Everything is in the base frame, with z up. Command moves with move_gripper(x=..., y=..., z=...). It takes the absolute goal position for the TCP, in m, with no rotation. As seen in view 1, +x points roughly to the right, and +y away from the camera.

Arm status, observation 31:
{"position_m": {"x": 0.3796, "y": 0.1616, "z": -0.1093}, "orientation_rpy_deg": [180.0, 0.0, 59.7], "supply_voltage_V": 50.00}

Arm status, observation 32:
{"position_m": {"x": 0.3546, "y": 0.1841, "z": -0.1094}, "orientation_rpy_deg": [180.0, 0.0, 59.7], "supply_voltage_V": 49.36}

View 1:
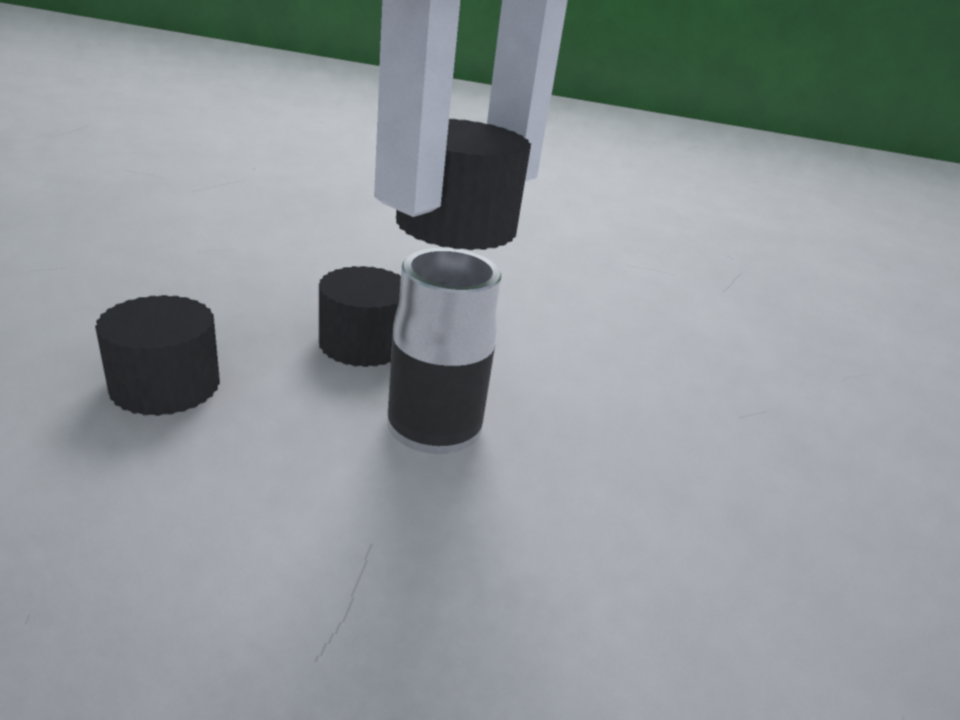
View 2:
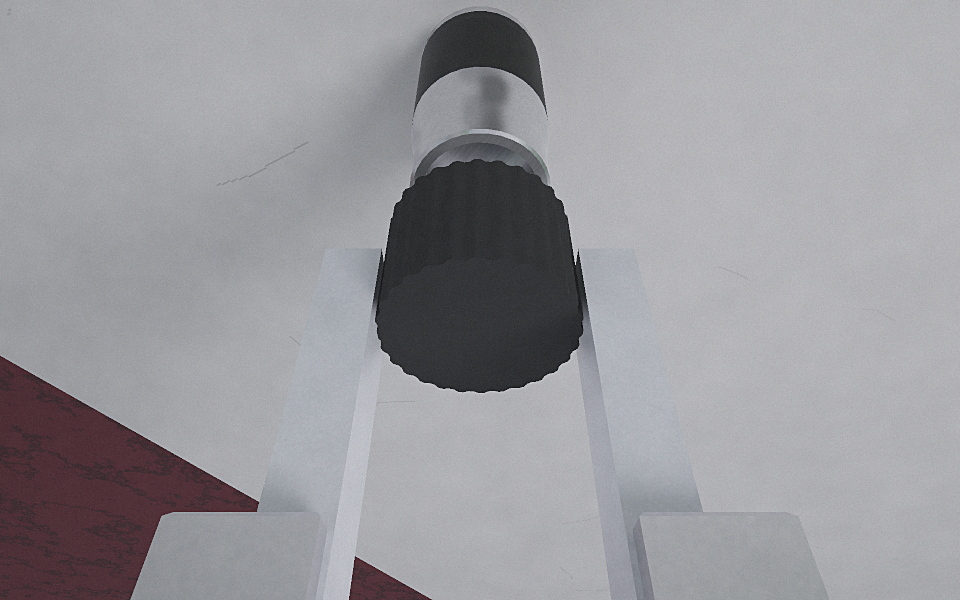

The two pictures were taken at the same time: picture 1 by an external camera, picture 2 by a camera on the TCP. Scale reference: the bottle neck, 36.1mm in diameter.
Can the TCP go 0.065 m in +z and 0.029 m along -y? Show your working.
Now at {"x": 0.3546, "y": 0.1841, "z": -0.1094}
Move by {"x": 0.0000, "y": -0.0290, "z": 0.0650}
x: 0.3546 + 0.0000 = 0.3546
y: 0.1841 - 0.0290 = 0.1551
z: -0.1094 + 0.0650 = -0.0444
Answer: move_gripper(x=0.3546, y=0.1551, z=-0.0444)
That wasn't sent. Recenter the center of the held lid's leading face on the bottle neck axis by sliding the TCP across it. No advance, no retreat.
move_gripper(x=0.3547, y=0.1843, z=-0.1094)
